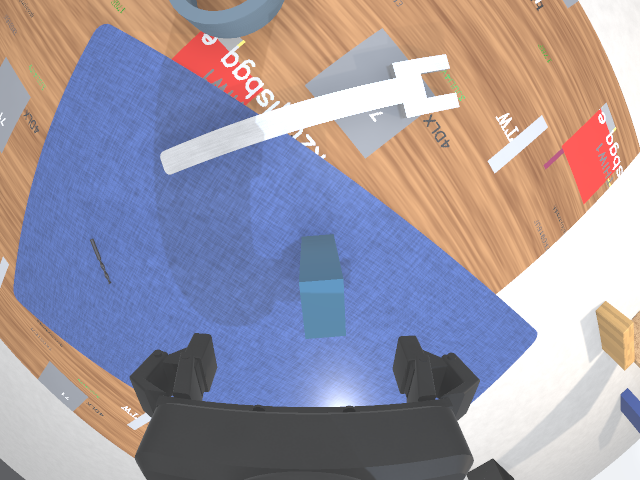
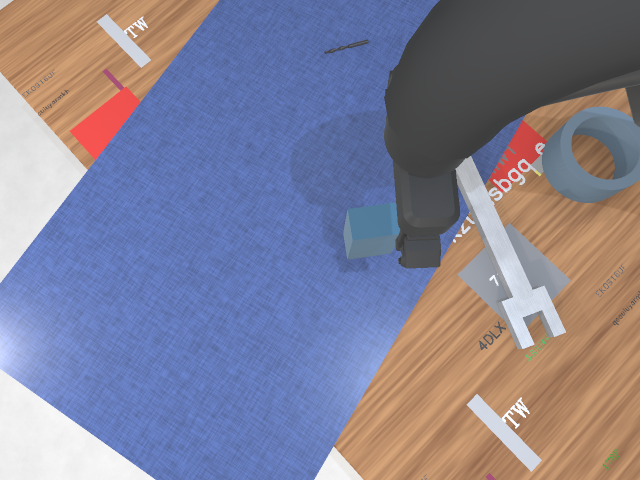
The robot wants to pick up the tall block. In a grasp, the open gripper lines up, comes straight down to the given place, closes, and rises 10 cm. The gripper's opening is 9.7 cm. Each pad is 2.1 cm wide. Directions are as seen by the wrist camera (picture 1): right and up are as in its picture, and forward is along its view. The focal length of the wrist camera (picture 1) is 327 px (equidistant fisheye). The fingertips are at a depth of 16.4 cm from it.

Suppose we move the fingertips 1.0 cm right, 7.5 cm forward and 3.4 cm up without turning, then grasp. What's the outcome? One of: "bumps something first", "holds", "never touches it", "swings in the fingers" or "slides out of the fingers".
holds

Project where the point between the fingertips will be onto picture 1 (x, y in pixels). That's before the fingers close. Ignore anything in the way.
(323, 276)

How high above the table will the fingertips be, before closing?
9.1 cm
